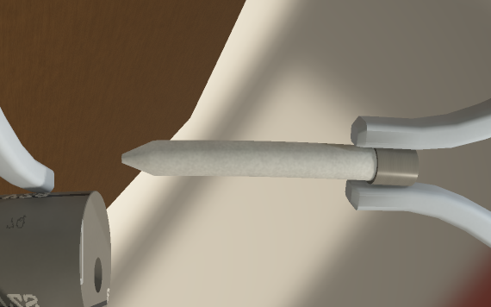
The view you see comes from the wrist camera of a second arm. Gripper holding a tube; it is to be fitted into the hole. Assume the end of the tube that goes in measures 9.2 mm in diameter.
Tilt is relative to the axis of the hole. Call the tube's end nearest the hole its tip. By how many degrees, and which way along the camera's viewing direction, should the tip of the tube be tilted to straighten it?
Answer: 3.2° away from the camera

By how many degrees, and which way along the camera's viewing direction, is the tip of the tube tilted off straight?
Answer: 3.2° toward the camera

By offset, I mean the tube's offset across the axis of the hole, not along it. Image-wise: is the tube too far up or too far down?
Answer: Too far up

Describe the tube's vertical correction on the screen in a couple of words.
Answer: Move it down

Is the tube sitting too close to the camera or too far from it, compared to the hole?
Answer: Too close

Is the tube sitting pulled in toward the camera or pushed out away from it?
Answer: Pulled in toward the camera, 14.4 mm.

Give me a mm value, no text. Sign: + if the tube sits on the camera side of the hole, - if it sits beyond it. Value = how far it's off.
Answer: 14.4
